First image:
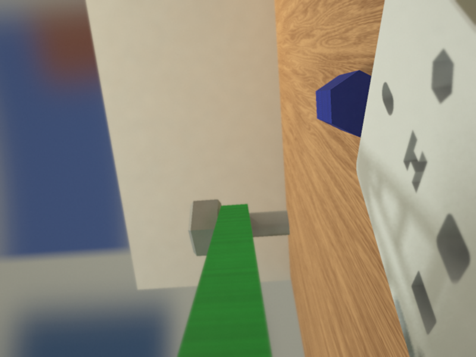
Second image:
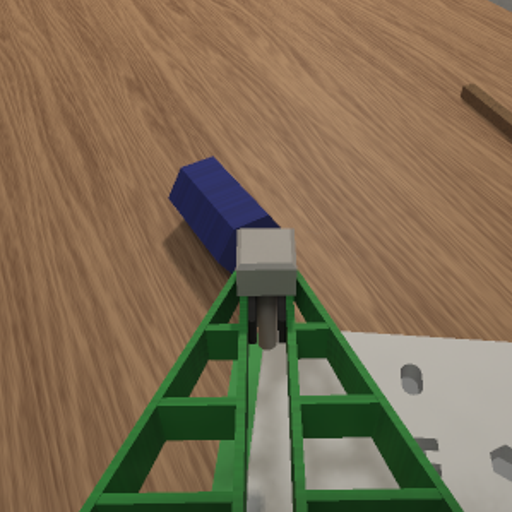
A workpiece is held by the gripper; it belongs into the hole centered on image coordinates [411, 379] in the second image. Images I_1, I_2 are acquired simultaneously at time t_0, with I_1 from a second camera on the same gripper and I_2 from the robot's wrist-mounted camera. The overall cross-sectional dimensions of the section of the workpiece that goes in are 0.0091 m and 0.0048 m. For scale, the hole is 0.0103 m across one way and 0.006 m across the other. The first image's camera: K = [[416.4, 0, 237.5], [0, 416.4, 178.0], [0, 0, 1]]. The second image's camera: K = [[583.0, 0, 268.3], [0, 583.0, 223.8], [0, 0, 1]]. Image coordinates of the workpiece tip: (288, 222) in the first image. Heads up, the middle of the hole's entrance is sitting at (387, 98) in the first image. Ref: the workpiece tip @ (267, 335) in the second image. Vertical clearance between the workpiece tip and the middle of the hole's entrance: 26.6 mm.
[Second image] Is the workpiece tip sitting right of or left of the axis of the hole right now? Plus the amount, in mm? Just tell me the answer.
left, 39.2 mm
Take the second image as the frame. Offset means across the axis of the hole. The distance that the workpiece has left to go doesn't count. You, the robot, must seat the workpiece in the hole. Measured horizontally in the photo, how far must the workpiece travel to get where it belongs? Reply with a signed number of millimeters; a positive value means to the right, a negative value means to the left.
+39.2 mm
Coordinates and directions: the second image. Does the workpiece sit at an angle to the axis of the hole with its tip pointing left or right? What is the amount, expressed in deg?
0 degrees
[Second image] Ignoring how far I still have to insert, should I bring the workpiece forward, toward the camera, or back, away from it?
I should bring it back.
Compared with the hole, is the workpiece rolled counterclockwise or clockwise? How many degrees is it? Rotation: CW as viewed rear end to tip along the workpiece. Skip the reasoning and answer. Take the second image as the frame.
counterclockwise, 6 degrees
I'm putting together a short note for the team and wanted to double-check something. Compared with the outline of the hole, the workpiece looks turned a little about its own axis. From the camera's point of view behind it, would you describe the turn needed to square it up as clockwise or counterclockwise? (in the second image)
Clockwise
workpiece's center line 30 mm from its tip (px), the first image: (195, 228)
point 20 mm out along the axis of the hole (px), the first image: (310, 105)
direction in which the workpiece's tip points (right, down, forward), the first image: [1.00, -0.07, -0.05]
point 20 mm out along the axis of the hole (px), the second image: (423, 335)
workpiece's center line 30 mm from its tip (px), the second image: (266, 249)
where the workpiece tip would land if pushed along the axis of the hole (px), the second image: (268, 393)
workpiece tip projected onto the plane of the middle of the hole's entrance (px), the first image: (371, 216)
